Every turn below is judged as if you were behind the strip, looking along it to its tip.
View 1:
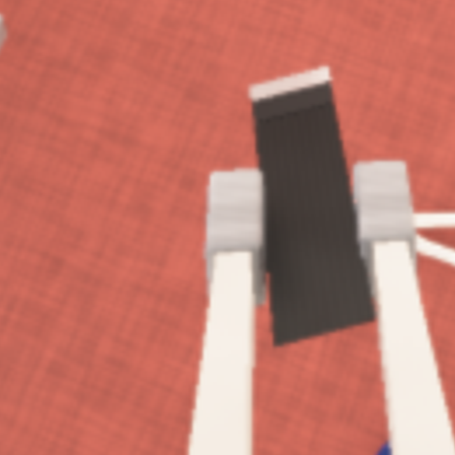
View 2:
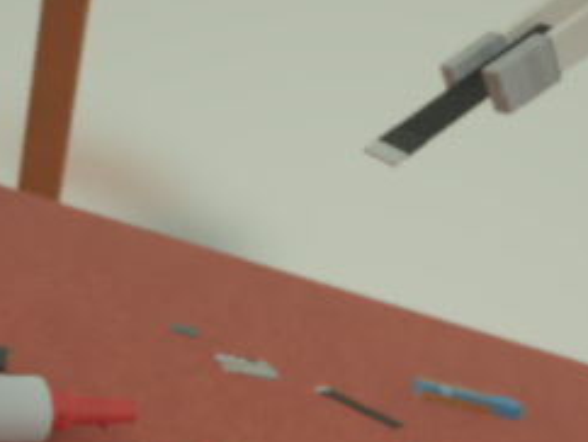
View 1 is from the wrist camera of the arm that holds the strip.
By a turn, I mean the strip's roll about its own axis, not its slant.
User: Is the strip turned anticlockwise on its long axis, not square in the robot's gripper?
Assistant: Yes
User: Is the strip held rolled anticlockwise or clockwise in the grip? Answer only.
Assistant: Anticlockwise
